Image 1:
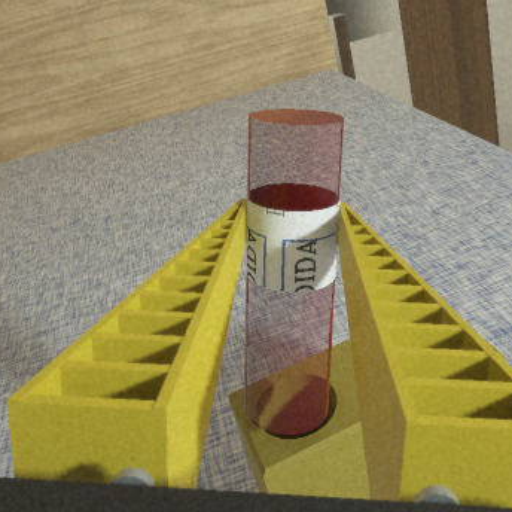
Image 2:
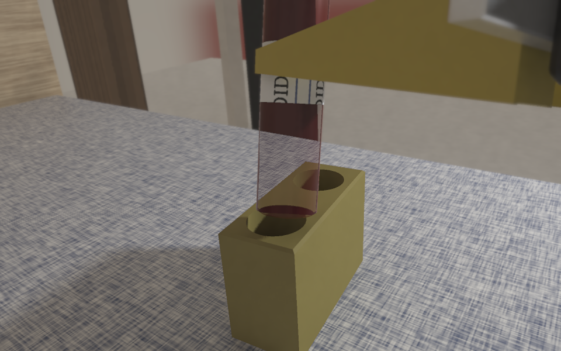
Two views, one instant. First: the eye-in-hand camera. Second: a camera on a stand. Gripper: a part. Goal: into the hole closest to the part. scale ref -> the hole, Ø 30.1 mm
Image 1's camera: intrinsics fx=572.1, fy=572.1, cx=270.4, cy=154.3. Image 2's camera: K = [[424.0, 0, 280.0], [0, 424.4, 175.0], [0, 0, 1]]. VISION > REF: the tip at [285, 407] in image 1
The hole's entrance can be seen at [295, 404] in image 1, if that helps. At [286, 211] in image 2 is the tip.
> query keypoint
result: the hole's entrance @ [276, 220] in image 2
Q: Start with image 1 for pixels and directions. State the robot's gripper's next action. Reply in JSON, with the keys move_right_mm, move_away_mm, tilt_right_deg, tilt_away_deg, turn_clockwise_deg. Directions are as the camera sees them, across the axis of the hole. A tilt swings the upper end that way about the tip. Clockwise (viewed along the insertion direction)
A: {"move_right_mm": 3.7, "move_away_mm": 10.1, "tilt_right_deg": -15, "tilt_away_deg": -5, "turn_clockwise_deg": 0}
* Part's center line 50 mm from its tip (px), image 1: [290, 270]
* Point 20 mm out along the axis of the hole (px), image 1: [284, 360]
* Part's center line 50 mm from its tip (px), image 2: [291, 102]
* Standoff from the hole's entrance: 9.7 mm
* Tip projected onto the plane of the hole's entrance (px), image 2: [287, 229]
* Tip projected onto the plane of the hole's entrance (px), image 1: [291, 428]

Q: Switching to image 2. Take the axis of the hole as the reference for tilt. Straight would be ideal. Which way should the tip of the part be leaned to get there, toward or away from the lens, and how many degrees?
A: Away from the lens, 15°
